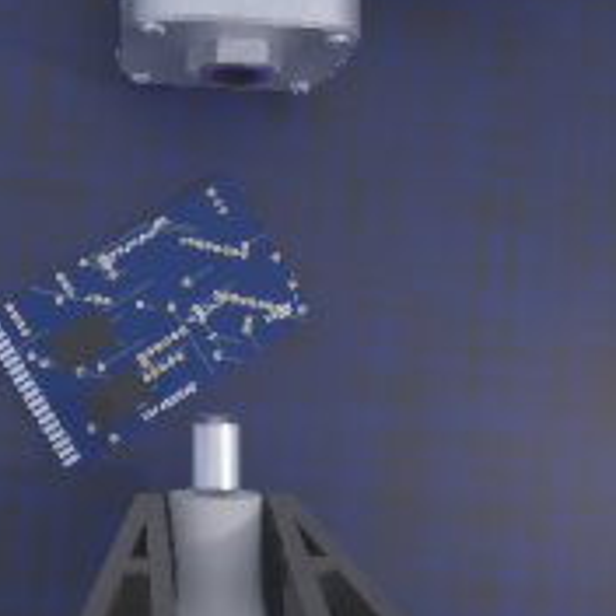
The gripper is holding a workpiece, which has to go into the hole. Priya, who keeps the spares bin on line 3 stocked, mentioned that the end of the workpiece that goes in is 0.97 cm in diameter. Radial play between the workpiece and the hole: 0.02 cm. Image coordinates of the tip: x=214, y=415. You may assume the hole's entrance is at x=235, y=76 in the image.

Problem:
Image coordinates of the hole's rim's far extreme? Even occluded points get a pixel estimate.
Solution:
x=234, y=84
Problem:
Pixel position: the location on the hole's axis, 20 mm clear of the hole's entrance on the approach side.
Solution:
x=232, y=174
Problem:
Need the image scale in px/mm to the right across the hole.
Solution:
5.0
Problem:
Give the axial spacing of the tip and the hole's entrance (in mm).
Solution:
66.4 mm
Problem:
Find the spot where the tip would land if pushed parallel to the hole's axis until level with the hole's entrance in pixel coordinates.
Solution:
x=222, y=66
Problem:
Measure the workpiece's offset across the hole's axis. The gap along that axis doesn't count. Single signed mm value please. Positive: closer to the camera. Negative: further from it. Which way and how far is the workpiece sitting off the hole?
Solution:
6.2
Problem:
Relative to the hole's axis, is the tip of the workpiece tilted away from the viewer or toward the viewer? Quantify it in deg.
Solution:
Toward, 2 deg
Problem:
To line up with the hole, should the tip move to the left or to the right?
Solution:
Right
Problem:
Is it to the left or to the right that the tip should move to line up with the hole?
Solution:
Right
